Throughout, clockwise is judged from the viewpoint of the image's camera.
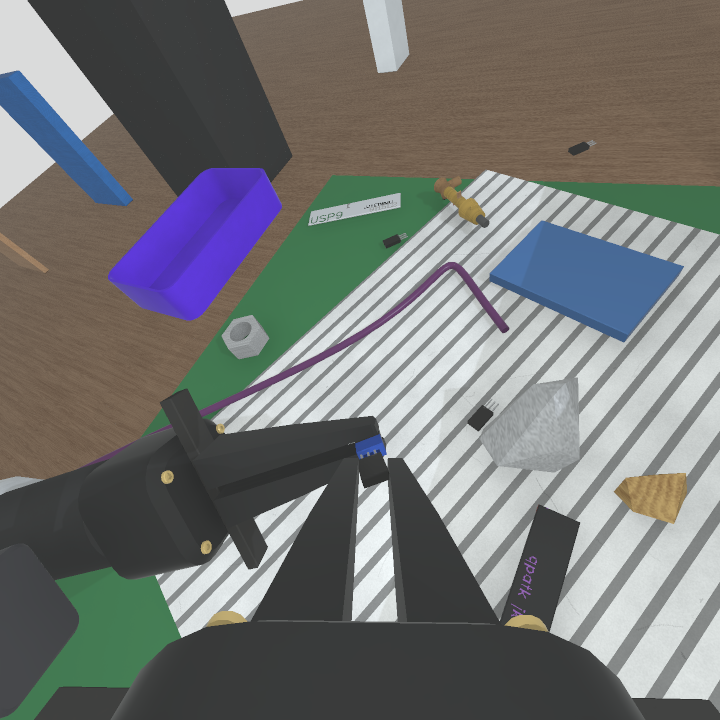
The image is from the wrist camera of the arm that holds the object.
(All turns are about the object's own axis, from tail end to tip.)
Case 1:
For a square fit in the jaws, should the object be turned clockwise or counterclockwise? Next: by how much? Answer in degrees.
Clockwise, 18 degrees
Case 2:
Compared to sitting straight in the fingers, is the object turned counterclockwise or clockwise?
Counterclockwise
